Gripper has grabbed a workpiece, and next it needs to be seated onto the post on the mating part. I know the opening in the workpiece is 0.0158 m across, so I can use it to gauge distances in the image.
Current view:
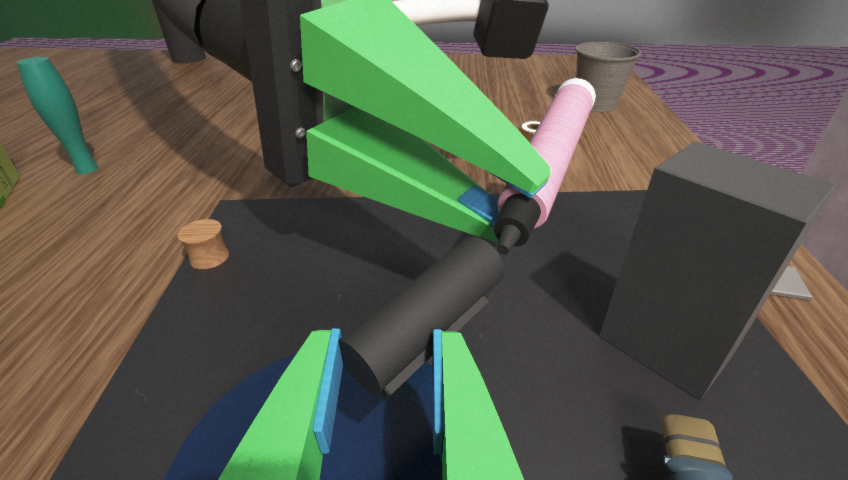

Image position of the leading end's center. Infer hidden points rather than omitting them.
(482, 260)
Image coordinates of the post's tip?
(502, 249)
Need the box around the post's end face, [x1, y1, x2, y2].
[496, 245, 508, 254]
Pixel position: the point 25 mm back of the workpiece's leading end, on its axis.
(432, 303)
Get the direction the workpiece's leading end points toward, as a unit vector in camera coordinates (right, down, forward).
[0.68, -0.50, 0.54]
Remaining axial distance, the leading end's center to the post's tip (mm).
11.0 mm
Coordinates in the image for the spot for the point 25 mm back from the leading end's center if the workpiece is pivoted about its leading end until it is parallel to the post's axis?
(455, 314)
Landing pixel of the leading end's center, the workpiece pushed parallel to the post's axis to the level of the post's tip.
(493, 239)
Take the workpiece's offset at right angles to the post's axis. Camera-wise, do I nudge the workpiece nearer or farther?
farther
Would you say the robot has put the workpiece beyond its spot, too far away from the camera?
No
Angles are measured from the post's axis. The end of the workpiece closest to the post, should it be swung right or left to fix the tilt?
It should be swung left.
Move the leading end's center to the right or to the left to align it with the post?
Right
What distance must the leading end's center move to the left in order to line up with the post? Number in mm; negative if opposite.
-4.5
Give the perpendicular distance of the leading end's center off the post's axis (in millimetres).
5.1
